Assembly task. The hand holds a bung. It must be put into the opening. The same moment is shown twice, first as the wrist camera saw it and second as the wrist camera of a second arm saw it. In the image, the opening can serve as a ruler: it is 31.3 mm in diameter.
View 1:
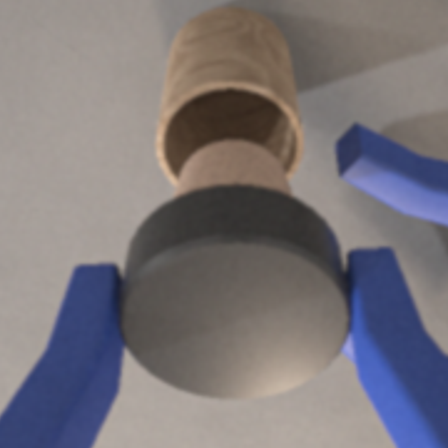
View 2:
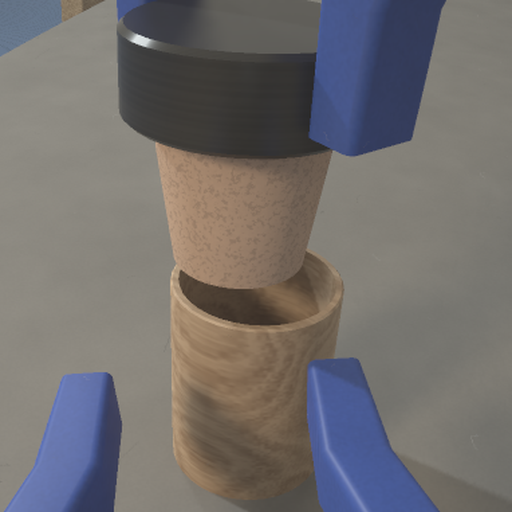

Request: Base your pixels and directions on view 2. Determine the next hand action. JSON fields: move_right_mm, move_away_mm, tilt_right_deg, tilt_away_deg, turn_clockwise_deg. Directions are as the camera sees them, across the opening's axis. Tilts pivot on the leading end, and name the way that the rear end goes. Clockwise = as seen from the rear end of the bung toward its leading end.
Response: {"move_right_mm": 4.0, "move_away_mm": 3.8, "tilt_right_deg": 0, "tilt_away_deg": 0, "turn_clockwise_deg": 0}
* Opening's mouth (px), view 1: (230, 147)
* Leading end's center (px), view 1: (233, 186)
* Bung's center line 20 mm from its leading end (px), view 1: (233, 242)
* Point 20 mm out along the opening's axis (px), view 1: (230, 198)
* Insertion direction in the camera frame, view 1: [-0.03, -0.67, 0.74]
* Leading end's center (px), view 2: (238, 252)
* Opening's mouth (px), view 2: (257, 278)
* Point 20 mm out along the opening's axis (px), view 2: (263, 187)
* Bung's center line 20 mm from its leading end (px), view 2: (243, 155)
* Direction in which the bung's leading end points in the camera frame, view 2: [-0.03, 0.76, 0.65]
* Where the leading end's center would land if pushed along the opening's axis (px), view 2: (236, 288)
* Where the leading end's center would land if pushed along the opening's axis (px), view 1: (232, 166)
